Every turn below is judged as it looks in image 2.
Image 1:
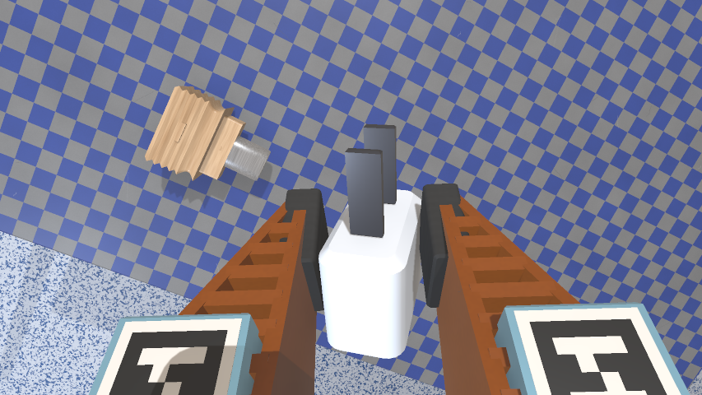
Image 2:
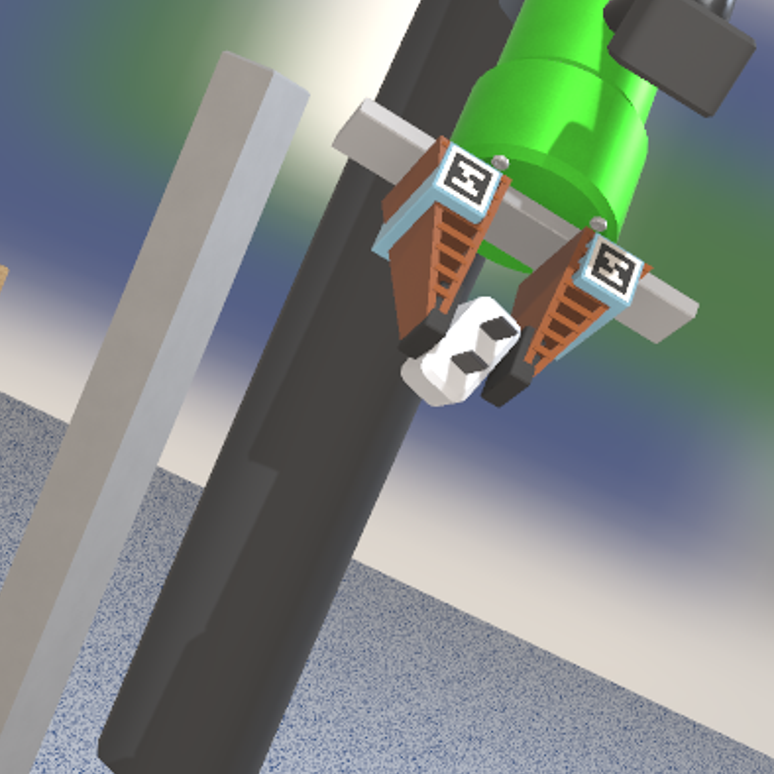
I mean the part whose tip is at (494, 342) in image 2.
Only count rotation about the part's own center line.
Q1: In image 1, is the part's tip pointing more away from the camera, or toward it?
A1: toward
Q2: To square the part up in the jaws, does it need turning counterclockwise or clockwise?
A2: counterclockwise
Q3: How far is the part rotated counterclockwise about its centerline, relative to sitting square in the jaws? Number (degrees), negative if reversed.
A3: -14.4
